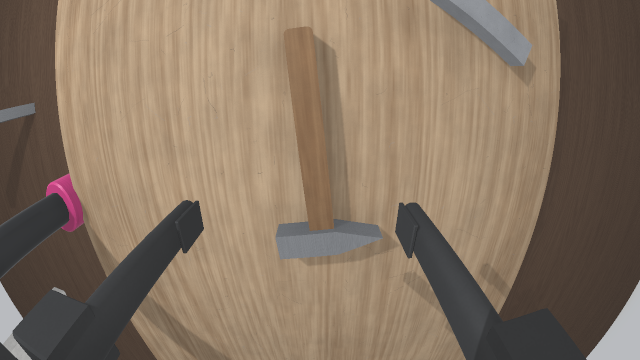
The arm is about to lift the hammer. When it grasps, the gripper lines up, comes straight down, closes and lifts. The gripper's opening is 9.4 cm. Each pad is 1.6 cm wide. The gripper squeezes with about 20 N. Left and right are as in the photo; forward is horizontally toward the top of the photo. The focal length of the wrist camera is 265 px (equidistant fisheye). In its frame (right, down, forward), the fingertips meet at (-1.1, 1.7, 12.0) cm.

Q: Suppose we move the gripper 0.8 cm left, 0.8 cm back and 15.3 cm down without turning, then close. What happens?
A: It swings in the fingers, since they grip too far from its center of mass.
